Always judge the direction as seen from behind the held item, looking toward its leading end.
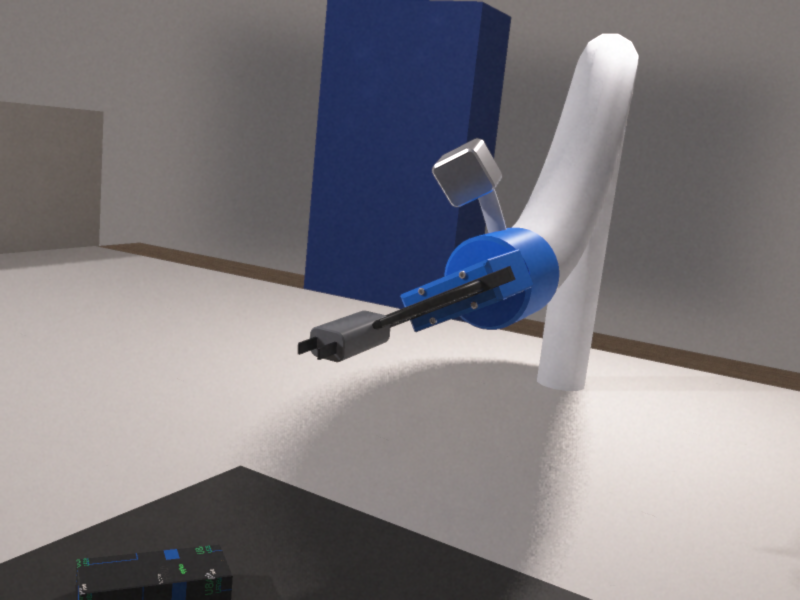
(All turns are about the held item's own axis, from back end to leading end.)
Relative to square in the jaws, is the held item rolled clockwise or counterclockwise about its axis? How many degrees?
Counterclockwise, 29.5°
